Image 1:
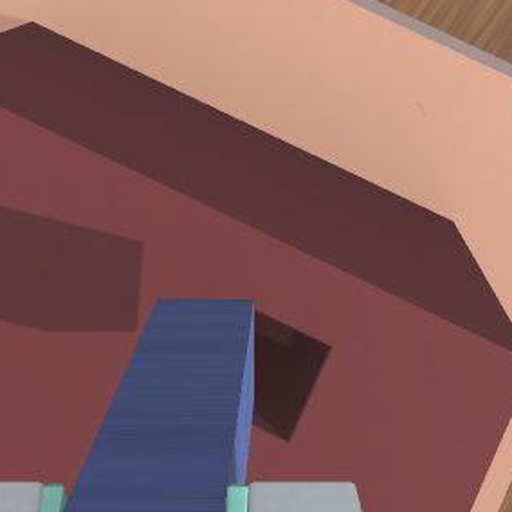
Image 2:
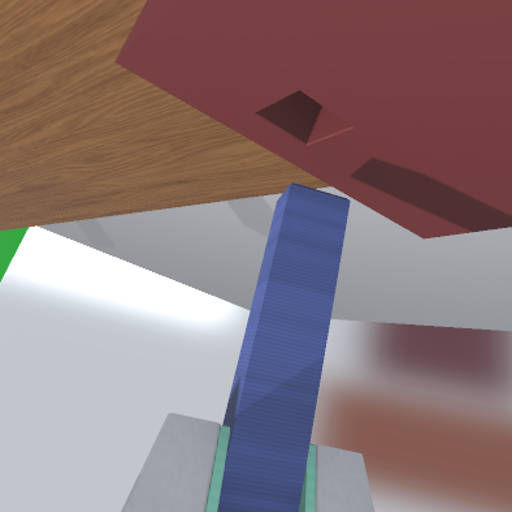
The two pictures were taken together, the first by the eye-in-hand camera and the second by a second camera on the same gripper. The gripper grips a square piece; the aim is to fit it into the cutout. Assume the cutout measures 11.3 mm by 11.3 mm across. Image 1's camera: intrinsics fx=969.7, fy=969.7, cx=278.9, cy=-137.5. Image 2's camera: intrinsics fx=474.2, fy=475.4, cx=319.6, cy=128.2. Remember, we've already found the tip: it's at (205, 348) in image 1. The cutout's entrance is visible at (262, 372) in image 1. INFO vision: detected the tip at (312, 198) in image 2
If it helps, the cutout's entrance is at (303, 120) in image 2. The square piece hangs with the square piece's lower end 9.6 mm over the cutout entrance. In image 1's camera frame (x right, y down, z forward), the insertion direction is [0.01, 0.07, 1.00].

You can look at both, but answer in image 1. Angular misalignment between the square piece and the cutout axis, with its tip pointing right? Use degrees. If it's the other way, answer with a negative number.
1
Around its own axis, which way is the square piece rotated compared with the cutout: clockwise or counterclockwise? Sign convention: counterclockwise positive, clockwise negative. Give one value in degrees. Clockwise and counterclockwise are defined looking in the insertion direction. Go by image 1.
25
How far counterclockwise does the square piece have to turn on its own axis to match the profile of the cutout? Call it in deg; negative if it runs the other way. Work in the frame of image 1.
-25
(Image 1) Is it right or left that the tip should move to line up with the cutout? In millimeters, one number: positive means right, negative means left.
6.3
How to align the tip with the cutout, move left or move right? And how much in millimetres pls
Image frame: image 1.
6.3 mm right
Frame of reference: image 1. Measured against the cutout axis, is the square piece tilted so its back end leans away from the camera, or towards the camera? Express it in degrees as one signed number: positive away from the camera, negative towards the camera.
-3
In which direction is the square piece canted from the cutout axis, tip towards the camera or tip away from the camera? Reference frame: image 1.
away
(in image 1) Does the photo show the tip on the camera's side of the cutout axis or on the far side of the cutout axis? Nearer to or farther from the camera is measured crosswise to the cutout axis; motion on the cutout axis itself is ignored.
camera's side
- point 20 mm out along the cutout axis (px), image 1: (257, 473)
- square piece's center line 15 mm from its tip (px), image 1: (188, 413)
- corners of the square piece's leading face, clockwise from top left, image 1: (162, 301), (249, 302), (249, 395), (160, 394)
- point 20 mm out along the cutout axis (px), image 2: (274, 240)
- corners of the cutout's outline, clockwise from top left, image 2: (255, 114), (299, 91), (352, 127), (306, 145)
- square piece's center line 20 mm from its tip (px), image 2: (285, 327)
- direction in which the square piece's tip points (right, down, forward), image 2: [0.19, -0.87, 0.46]
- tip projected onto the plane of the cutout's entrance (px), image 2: (323, 148)
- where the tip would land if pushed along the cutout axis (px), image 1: (212, 311)
